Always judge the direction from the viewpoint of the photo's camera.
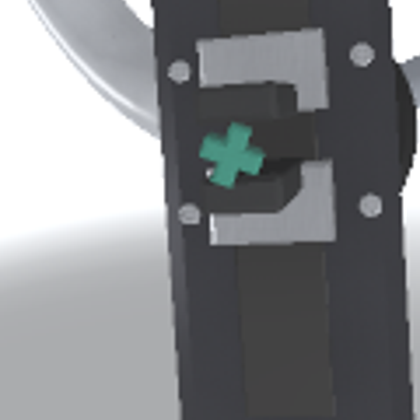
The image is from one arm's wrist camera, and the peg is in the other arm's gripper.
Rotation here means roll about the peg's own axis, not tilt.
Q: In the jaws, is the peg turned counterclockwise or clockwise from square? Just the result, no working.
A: clockwise
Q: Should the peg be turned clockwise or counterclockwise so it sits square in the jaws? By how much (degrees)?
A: counterclockwise, 23 degrees
